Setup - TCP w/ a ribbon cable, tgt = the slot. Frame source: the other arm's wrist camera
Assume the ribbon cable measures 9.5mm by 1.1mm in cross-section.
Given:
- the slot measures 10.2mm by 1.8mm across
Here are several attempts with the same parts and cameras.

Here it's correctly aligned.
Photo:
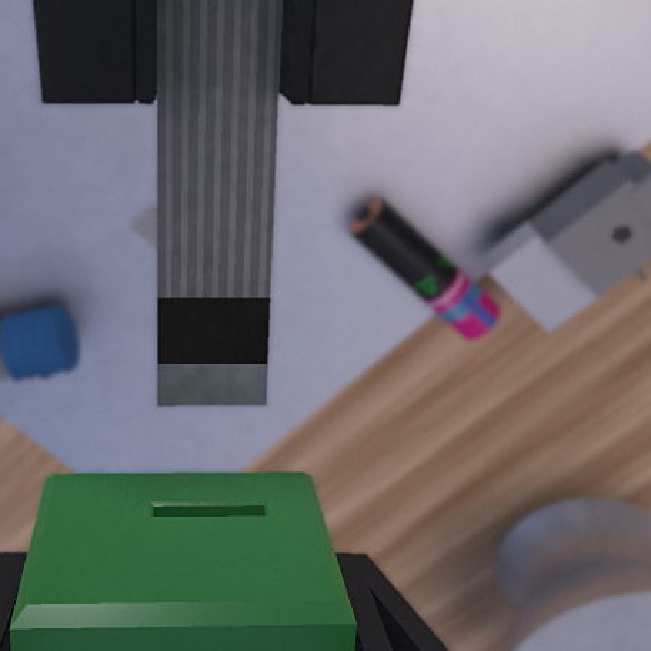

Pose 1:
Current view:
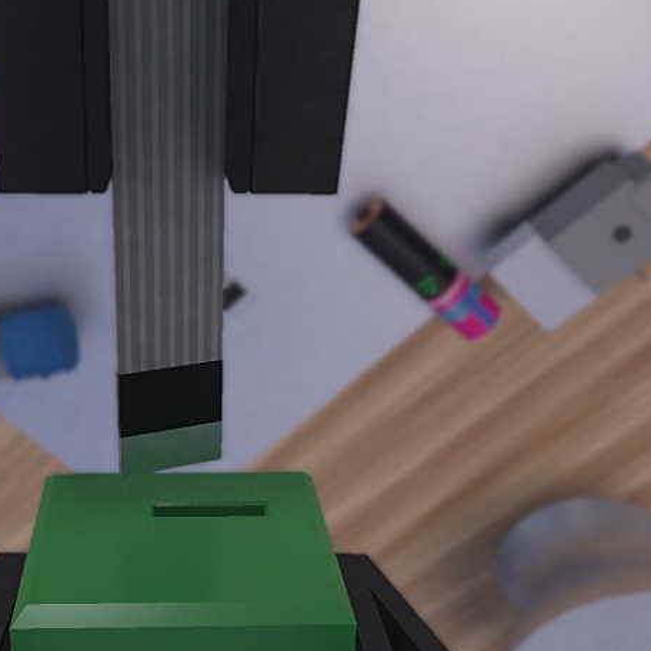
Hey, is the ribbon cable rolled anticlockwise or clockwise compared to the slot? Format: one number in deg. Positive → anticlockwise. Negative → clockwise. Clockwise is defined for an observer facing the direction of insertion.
+17

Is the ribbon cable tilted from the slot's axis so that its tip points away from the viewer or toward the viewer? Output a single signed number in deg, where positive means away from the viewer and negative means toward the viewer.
+1

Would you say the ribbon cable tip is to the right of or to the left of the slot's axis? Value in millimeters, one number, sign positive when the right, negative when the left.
-4

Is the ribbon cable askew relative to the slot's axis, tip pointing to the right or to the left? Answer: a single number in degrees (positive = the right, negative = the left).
+1

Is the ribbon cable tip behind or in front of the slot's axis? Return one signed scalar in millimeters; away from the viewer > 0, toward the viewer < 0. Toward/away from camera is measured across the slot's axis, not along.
+1

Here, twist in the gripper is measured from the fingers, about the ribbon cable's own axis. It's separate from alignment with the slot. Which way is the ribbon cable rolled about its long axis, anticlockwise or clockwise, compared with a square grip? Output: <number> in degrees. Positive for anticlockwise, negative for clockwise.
+17

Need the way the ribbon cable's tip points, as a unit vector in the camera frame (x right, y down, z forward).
[0.00, 0.95, 0.31]

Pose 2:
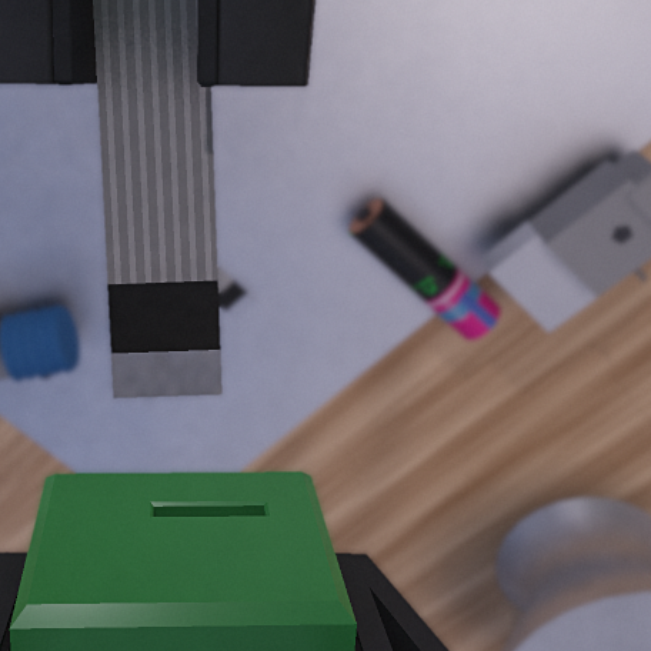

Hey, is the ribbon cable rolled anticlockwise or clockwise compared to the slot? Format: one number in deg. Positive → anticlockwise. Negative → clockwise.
-2

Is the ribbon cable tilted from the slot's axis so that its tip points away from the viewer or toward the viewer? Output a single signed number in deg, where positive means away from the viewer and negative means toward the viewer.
-11

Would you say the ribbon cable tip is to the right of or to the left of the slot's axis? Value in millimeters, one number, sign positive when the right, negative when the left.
-4

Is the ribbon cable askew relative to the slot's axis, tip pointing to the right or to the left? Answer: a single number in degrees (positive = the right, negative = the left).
+3

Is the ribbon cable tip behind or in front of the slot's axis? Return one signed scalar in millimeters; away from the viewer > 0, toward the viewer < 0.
0

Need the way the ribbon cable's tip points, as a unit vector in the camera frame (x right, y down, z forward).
[0.04, 0.99, 0.11]

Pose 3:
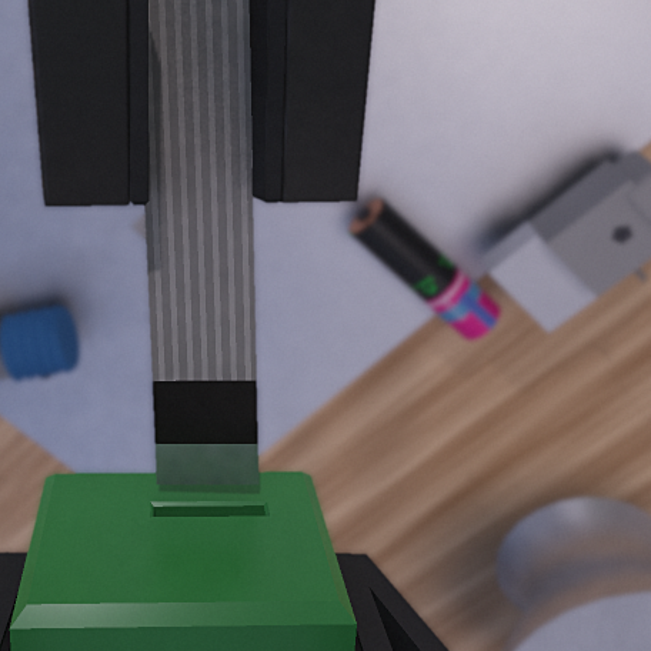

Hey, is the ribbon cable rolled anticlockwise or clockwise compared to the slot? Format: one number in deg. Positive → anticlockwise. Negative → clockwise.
-6

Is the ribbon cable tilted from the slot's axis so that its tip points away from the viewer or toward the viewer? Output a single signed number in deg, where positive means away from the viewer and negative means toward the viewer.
-7

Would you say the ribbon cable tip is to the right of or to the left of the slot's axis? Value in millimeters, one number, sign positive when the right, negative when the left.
0

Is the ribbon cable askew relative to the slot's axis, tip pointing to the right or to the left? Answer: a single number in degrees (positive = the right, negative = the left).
+3

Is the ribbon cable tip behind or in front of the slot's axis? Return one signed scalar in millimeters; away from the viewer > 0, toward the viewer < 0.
+2

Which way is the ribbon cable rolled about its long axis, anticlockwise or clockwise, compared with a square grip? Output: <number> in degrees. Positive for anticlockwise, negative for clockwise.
-15

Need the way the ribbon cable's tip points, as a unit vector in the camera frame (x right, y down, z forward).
[0.03, 0.98, 0.18]

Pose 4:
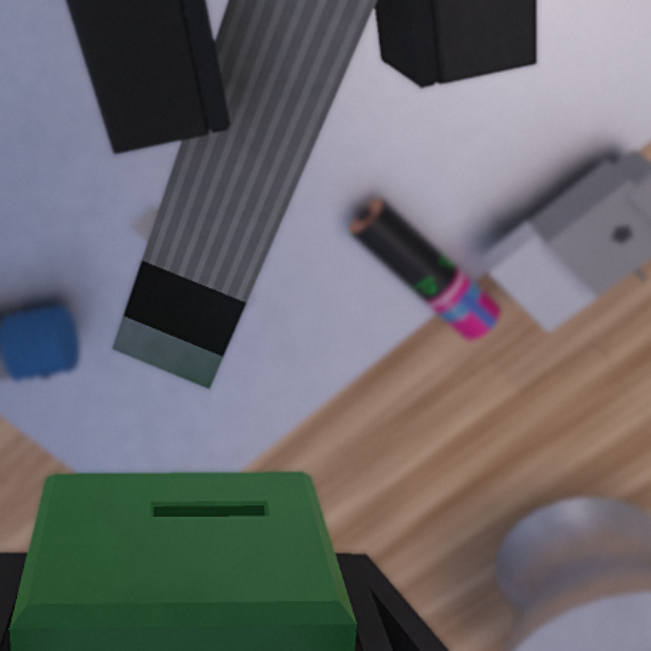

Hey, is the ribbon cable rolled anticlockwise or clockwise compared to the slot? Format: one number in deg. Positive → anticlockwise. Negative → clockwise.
-14

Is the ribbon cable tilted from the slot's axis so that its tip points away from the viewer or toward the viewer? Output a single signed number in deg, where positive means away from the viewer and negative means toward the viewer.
+16

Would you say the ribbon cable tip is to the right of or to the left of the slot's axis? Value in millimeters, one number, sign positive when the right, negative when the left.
-4

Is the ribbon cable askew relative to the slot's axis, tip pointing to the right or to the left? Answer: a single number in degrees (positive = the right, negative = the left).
-16

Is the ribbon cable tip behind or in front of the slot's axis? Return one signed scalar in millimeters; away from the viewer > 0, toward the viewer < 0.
+3

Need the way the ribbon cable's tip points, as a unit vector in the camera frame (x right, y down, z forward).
[-0.29, 0.80, 0.53]

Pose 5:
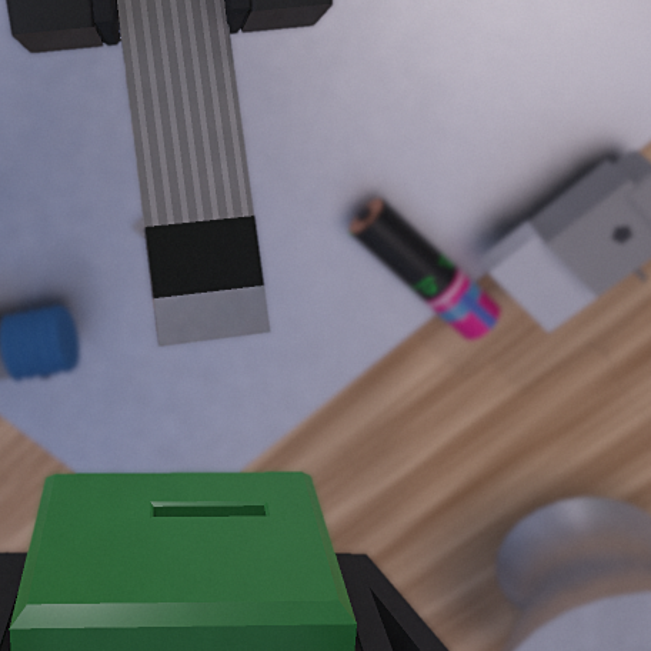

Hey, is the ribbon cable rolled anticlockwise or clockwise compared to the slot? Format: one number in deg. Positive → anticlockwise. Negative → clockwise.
+10

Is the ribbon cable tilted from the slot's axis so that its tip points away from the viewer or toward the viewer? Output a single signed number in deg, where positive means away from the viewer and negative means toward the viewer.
-22

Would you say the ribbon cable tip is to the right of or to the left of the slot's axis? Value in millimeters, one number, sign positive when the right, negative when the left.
0

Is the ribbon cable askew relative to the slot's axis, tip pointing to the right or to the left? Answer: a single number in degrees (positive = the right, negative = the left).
+9

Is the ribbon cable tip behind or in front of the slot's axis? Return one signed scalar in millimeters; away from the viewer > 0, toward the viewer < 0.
-1

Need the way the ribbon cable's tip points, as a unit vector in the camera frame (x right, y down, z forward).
[0.13, 0.99, -0.09]

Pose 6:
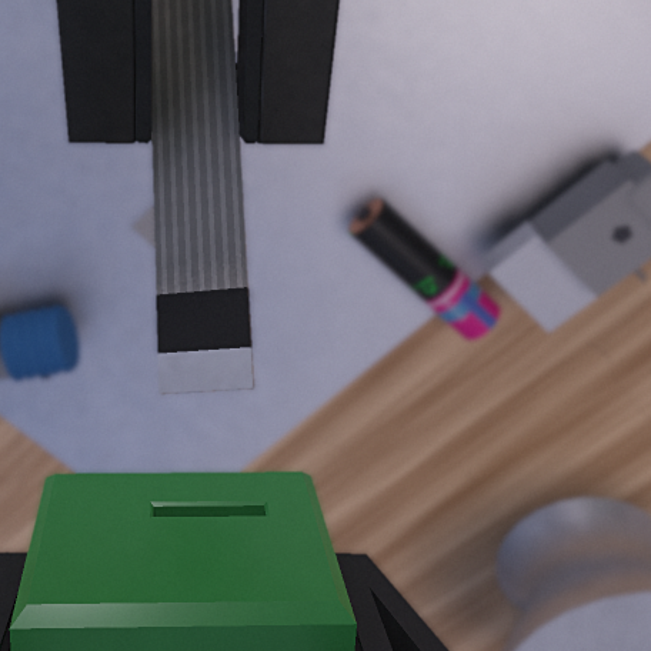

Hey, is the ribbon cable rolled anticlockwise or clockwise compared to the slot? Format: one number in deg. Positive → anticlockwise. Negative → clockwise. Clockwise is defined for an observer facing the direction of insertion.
-15

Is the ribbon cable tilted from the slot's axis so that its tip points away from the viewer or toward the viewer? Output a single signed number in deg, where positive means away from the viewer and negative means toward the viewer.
-31

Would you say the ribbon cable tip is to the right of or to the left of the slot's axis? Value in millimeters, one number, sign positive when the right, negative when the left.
-1

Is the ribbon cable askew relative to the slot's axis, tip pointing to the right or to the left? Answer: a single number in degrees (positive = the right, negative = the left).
+4

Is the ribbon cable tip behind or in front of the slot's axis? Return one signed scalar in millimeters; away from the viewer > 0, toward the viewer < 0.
+9

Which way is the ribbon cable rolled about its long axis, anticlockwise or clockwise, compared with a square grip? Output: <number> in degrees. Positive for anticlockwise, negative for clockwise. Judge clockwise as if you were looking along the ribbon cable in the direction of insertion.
-16

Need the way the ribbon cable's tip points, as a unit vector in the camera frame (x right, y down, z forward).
[0.04, 0.97, -0.24]

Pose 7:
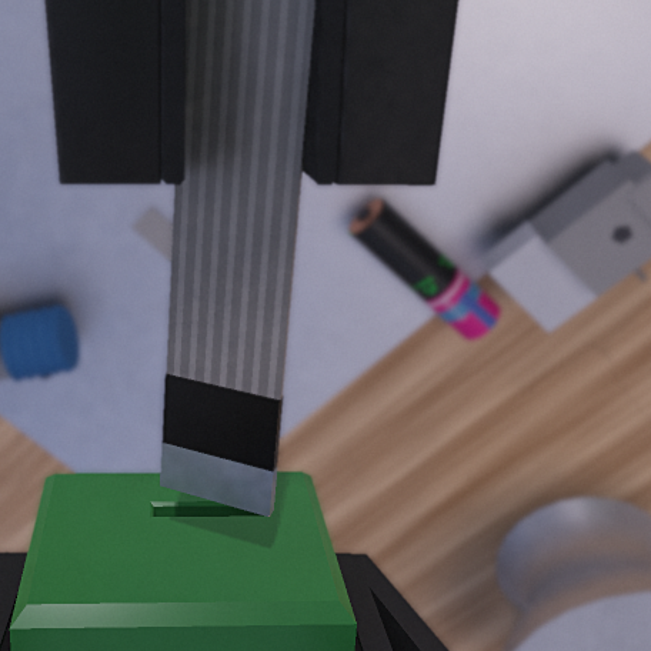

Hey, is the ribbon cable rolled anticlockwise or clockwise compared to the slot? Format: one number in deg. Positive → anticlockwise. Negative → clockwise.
-25

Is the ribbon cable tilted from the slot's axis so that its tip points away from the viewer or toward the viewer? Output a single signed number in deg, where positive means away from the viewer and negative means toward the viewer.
-1

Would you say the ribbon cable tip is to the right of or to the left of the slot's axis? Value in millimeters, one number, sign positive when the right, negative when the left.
+1

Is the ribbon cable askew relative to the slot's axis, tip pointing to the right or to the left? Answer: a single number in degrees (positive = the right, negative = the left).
-2

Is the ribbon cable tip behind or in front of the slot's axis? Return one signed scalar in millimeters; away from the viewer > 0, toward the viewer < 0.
-7

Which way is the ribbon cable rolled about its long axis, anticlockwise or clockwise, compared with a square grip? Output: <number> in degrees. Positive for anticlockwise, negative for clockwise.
-25

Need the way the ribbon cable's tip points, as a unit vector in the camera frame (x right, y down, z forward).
[-0.05, 0.96, 0.28]
